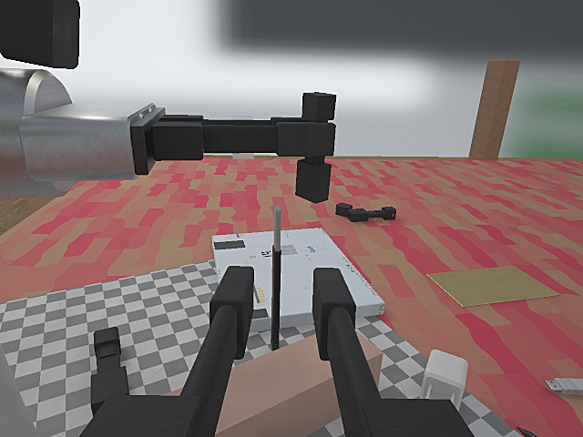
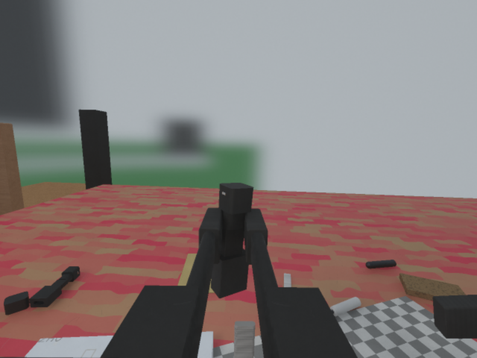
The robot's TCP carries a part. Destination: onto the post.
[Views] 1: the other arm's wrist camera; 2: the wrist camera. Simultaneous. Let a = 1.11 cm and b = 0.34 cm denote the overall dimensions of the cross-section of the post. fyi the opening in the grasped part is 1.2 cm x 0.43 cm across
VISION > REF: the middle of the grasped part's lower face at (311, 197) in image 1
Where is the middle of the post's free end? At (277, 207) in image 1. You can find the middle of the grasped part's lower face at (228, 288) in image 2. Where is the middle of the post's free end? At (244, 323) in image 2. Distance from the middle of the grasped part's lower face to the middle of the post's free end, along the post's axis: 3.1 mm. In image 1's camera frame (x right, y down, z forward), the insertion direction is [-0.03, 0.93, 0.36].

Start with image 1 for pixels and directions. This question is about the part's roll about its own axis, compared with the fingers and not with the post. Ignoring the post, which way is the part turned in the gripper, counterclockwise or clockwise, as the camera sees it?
It's turned counterclockwise in the gripper.
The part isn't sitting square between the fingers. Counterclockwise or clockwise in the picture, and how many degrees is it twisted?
Counterclockwise, 32°
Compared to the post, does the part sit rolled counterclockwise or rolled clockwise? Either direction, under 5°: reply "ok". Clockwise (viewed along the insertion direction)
Counterclockwise
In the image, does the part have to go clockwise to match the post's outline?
Yes.
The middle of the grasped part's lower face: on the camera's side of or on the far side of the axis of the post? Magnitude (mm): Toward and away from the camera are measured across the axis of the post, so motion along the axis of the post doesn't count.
Far side, 14 mm
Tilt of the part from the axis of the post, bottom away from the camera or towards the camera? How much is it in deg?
Away, 3°
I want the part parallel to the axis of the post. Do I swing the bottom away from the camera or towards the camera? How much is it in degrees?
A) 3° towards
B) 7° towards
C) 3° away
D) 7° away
A
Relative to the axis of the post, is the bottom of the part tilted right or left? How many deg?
Left, 1°
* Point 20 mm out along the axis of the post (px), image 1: (278, 177)
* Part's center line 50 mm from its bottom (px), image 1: (317, 122)
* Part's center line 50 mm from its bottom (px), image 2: (234, 213)
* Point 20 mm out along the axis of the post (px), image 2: (246, 289)
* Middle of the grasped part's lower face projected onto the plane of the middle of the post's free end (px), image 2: (228, 292)
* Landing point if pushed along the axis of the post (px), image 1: (311, 201)
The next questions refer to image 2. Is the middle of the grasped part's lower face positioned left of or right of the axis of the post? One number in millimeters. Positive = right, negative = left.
-10
